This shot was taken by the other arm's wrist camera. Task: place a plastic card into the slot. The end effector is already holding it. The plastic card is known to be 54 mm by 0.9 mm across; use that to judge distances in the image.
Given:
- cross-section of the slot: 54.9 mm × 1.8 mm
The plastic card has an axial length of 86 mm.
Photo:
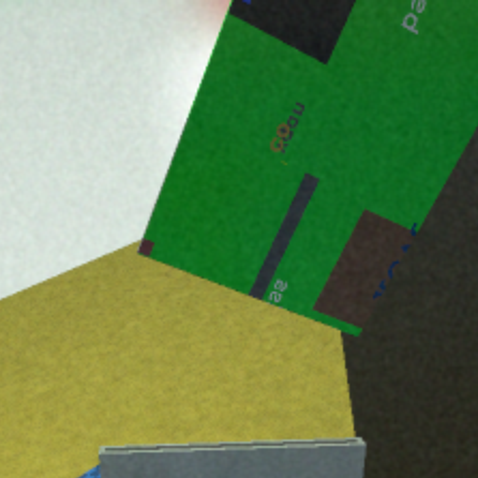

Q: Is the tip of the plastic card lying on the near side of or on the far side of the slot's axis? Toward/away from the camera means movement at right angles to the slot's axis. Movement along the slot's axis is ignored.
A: Far side

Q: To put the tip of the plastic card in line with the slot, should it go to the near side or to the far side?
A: Near side

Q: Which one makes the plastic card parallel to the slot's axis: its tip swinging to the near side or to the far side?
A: Near side

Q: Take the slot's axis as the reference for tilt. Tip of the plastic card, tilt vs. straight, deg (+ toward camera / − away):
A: -4°

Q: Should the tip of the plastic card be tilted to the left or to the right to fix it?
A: The tip should be tilted to the right.

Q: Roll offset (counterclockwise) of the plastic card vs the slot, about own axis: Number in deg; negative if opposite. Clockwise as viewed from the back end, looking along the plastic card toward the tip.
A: +7

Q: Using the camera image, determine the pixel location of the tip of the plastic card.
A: (253, 297)

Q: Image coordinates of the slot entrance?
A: (232, 445)

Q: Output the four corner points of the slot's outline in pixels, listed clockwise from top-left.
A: (107, 448), (354, 439), (356, 442), (107, 451)

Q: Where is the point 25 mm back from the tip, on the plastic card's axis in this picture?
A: (308, 181)

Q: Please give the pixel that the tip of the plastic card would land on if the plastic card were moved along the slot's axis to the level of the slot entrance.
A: (249, 423)

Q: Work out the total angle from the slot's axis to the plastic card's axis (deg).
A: 24
